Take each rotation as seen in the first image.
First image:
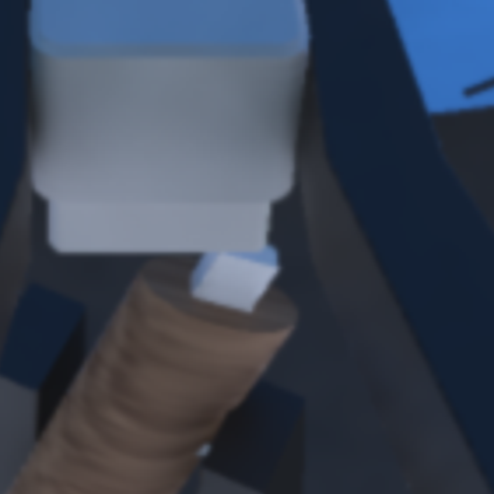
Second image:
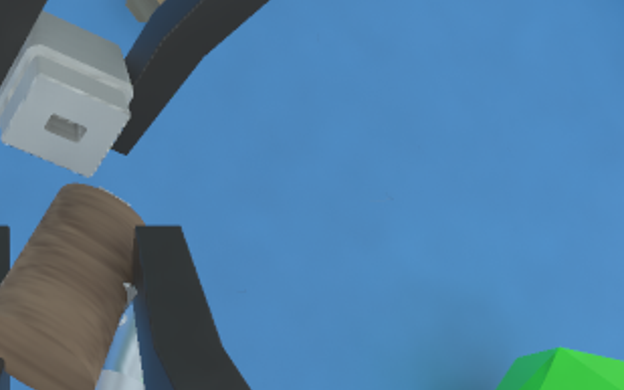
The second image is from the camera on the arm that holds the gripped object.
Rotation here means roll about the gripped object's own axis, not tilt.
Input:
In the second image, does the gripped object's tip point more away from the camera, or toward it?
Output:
Away
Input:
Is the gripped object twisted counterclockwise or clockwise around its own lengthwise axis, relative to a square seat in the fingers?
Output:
Counterclockwise
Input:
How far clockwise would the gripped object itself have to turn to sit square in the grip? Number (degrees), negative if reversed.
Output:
28
